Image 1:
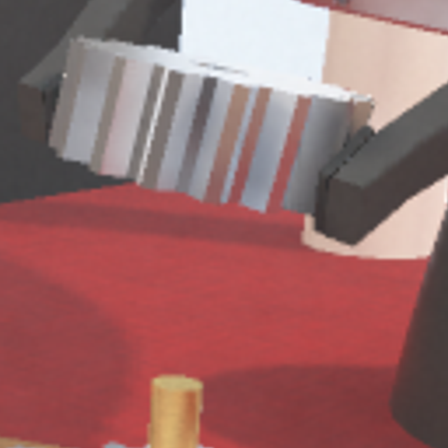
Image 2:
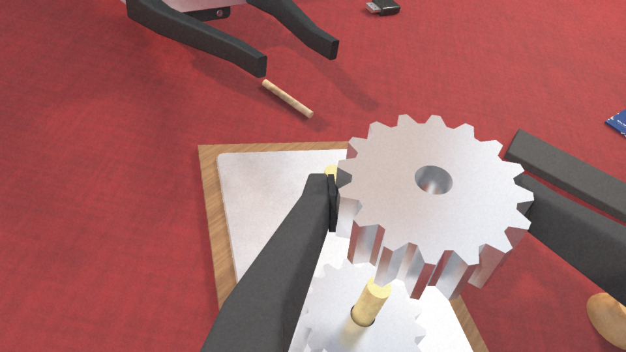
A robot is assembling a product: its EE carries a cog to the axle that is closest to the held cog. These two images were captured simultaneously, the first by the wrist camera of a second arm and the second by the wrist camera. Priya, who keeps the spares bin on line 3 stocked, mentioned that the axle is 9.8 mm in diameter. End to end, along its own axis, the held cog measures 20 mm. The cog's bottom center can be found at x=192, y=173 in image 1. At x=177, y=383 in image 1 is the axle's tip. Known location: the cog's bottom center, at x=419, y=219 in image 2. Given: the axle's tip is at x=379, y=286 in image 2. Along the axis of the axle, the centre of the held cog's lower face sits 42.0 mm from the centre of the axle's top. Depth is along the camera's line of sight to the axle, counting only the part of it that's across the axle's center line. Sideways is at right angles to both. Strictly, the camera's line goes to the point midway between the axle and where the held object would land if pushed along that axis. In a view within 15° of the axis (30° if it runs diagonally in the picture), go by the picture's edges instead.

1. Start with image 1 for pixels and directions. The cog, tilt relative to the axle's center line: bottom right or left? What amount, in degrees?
11° left
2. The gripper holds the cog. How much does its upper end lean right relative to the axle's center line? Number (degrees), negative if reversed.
11
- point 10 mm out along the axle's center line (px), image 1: x=180, y=335
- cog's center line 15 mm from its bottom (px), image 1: x=213, y=95
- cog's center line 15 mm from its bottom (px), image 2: x=429, y=190
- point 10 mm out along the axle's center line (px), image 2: x=387, y=272
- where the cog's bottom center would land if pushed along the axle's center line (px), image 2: x=379, y=286
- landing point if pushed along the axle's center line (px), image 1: x=177, y=383
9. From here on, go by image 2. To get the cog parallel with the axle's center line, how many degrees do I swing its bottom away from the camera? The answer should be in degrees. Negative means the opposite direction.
-9
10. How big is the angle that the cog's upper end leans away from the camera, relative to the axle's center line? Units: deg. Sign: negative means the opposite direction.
-9
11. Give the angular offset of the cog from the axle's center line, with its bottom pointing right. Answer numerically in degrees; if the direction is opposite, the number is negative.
6
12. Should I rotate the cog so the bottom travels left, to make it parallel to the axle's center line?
yes
